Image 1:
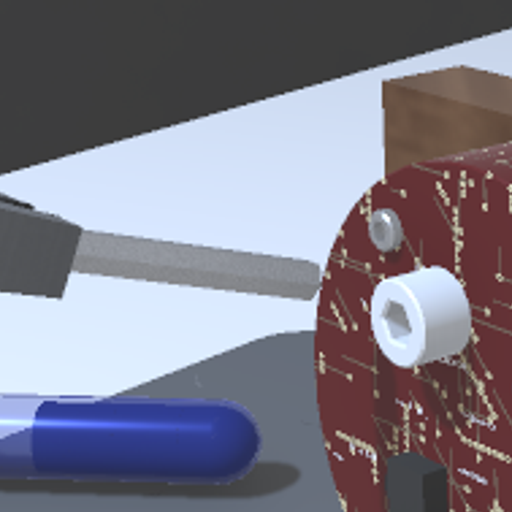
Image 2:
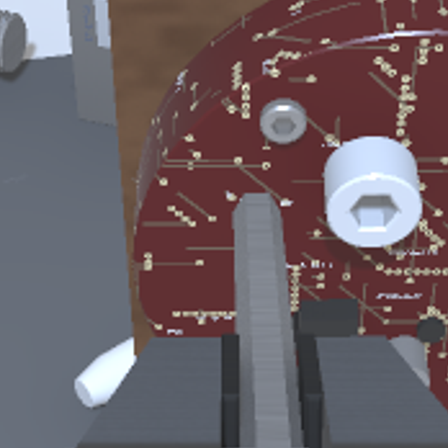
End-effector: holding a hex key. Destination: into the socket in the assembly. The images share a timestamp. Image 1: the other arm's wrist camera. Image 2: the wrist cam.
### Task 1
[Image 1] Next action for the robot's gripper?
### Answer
Swing the hex key's rear end 17.1° toward the bottom of the picture and 7.6° away from the viewer, pivoting on its tip. Shift the hex key 9.7 mm toward the bottom of the picture and 14.3 mm toward the viewer. Then push it straight in.
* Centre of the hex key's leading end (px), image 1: (311, 280)
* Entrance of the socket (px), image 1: (396, 324)
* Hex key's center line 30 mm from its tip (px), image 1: (147, 259)
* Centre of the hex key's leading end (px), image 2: (256, 210)
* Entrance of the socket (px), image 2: (374, 213)
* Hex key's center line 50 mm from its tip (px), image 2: (267, 382)
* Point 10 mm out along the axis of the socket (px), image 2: (379, 260)
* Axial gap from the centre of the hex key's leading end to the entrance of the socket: 3.6 mm
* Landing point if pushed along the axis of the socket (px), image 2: (256, 194)
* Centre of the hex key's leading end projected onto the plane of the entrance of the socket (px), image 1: (330, 275)
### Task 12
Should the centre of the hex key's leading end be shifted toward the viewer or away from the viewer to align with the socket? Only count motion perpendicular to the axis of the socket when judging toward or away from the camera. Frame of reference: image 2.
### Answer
Away
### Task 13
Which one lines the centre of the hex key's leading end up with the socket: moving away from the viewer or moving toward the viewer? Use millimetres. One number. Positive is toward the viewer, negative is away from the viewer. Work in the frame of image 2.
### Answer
-5.1
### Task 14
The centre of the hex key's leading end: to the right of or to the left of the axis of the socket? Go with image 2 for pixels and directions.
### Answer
Left
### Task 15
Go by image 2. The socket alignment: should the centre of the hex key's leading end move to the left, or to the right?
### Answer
Right
